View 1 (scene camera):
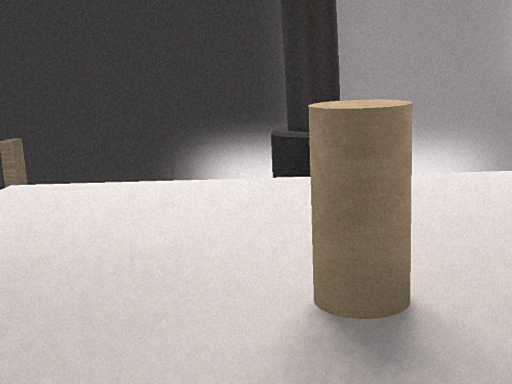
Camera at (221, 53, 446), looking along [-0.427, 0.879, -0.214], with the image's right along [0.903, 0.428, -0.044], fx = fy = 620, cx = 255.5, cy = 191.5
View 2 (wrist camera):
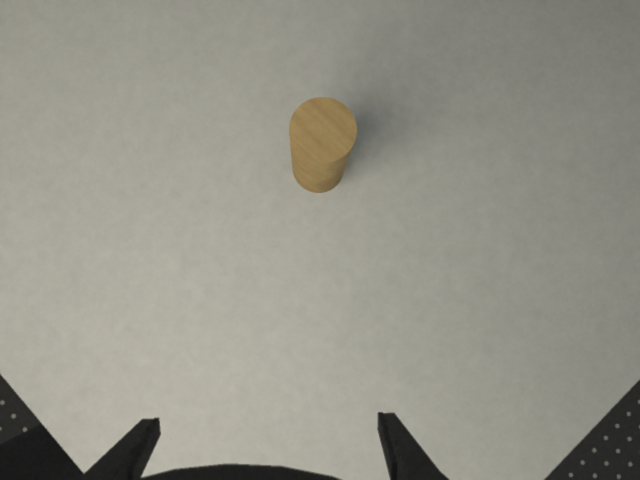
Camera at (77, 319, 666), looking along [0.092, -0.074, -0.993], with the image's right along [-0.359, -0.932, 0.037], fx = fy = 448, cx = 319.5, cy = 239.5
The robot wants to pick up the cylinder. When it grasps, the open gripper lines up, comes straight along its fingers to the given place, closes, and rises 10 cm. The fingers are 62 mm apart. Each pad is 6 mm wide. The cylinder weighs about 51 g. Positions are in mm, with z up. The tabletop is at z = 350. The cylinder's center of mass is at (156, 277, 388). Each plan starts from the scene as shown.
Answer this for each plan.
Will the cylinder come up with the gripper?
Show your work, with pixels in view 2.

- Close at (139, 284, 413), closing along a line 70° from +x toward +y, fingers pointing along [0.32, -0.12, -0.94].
Open fingertips: (267, 169) and (373, 169)
Their height above the table: 63 mm
Way in: clear.
The fingers overlap it by 8 mm from their tips.
They only catch its edge, so the first finger pushes it aside.
Answer: No

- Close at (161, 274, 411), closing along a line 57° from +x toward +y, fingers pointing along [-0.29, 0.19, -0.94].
Open fingertips: (272, 117) and (375, 139)
Their height above the table: 61 mm
Way in: clear.
The fingers overlap it by 17 mm from their tips.
Width at the pads: 36 mm
Once gripped, the pads press on it about 15° from head-on.
Weight: about 51 g
Center of mass: (320, 151)
The pads can hold that.
Answer: Yes

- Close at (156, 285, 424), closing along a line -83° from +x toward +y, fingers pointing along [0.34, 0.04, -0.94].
Open fingertips: (258, 160) and (357, 111)
Their height above the table: 74 mm
Way in: clear.
The fingers overlap it by 4 mm from their tips.
Width at the pads: 38 mm
Once gripped, the pads press on it head-on.
Weight: about 51 g
Center of mass: (320, 151)
The pads can hold that.
Answer: Yes

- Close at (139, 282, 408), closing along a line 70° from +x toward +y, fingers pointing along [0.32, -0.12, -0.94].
Open fingertips: (271, 170) and (376, 169)
Their height above the table: 58 mm
Way in: clear.
The fingers overlap it by 11 mm from their tips.
They meet a corner or a slope.
That's too steep for friction to hold.
Answer: No

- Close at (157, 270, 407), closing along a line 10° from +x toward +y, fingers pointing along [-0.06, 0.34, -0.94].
Open fingertips: (304, 92) and (358, 179)
Their height above the table: 57 mm
Way in: clear.
The fingers overlap it by 22 mm from their tips.
Width at the pads: 36 mm
Once gripped, the pads press on it about 15° from head-on.
Weight: about 51 g
Center of mass: (320, 151)
The pads can hold that.
Answer: Yes

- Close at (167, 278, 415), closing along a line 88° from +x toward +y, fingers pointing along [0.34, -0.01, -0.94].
Open fingertips: (261, 135) and (362, 103)
Their height above the table: 65 mm
Way in: clear.
The fingers overlap it by 13 mm from their tips.
Width at the pads: 35 mm
Once gripped, the pads press on it about 15° from head-on.
Weight: about 51 g
Center of mass: (320, 151)
The pads can hold that.
Answer: Yes
